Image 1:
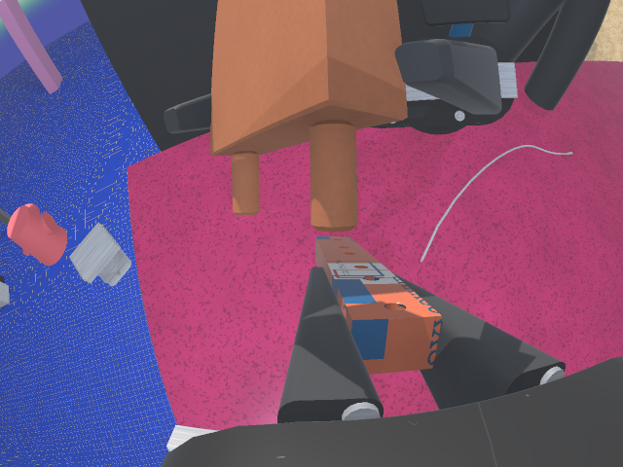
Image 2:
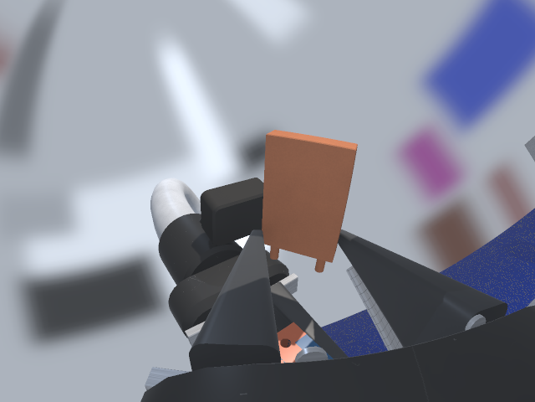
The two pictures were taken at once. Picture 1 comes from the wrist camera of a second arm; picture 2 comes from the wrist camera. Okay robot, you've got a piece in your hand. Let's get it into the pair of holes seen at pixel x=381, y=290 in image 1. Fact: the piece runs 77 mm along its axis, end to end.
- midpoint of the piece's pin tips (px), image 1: x=279, y=220
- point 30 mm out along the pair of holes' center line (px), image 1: x=387, y=194
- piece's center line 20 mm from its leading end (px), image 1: x=277, y=95
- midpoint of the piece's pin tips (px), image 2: x=296, y=264
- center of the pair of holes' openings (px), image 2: x=302, y=360
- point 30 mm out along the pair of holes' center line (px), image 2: x=310, y=333
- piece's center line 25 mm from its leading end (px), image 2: x=301, y=230
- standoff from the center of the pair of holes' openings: 25.3 mm
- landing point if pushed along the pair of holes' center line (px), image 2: x=292, y=290
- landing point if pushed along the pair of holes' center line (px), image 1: x=279, y=362
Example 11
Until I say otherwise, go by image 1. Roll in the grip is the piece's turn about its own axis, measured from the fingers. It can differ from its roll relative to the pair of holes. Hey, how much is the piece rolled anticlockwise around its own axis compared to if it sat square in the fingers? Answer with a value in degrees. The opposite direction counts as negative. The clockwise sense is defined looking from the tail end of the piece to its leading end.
-25
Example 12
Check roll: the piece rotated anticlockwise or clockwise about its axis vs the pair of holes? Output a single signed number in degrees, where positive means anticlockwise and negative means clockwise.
30
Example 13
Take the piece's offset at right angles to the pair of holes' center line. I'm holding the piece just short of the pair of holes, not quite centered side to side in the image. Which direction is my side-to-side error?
Leftward.
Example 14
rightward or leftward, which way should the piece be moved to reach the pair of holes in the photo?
rightward
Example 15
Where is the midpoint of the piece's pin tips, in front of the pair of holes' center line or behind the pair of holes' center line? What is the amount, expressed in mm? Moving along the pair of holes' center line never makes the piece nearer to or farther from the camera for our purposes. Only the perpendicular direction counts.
in front, 46.9 mm
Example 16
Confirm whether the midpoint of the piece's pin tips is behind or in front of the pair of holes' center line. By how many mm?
in front, 46.9 mm
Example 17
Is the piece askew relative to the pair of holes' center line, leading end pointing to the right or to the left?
right
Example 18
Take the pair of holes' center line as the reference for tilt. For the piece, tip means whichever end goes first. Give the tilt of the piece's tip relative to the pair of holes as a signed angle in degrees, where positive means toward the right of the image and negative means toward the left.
+2°
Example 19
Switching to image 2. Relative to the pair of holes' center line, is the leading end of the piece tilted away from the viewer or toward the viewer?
toward
